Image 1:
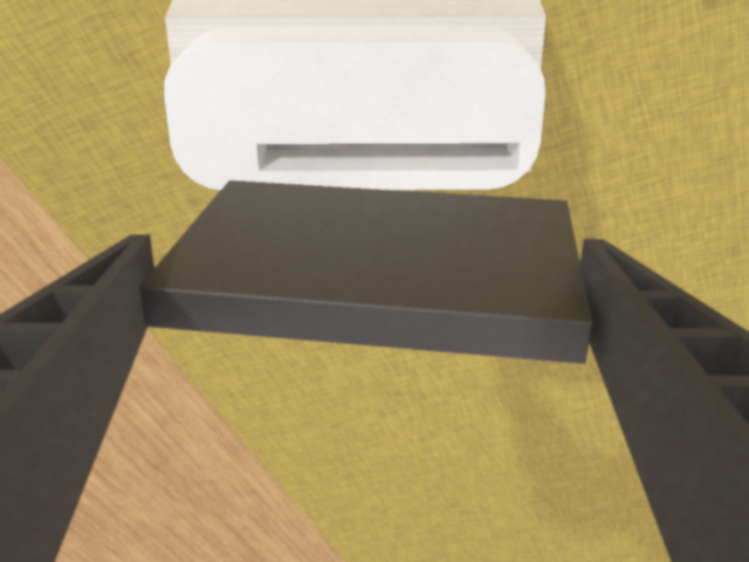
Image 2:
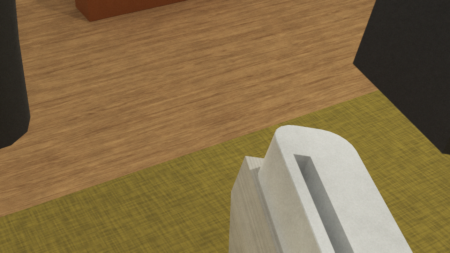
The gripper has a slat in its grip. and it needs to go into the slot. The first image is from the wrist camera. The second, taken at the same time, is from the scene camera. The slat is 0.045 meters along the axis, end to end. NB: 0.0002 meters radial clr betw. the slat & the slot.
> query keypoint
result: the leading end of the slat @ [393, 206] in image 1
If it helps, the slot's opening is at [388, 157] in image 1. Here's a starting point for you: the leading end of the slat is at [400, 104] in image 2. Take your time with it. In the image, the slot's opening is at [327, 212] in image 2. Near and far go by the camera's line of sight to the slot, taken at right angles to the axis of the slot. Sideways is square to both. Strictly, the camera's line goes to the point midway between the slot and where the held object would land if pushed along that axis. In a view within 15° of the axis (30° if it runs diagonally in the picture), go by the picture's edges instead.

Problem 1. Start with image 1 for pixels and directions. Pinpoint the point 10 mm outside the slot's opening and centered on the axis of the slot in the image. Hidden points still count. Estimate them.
[389, 170]
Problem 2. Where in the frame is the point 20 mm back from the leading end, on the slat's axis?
[380, 250]
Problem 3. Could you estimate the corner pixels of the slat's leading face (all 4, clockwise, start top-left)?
[229, 179], [567, 199], [562, 233], [232, 211]
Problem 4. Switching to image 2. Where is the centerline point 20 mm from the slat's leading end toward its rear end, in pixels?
[424, 45]
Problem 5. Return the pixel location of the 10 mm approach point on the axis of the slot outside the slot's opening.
[338, 191]
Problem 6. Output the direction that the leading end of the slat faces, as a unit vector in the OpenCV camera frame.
[-0.26, 0.88, 0.40]
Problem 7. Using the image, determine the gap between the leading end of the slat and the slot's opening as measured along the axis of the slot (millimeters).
47
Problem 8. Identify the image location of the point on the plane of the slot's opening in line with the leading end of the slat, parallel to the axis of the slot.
[342, 214]
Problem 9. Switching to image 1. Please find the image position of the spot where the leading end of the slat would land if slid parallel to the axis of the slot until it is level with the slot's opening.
[388, 133]
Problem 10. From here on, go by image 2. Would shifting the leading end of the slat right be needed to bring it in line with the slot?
No
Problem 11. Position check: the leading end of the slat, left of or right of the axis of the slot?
Right
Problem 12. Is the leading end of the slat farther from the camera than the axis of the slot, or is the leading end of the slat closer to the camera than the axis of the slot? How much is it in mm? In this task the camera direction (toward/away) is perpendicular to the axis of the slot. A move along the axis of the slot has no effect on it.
3 mm farther
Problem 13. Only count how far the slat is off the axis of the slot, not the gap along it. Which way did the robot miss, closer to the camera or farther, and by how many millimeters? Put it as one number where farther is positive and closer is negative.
+3 mm
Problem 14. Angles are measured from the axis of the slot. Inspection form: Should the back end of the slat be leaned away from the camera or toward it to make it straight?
The back end should be leaned 7° toward the camera.
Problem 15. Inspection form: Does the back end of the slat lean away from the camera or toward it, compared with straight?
The back end leans 7° away from the camera.
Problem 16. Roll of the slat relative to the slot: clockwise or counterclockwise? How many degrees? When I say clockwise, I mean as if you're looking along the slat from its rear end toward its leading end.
1 degree clockwise
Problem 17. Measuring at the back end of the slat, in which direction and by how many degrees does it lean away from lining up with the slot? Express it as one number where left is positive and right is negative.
+5°
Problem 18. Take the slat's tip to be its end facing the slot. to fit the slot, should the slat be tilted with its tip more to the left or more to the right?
left
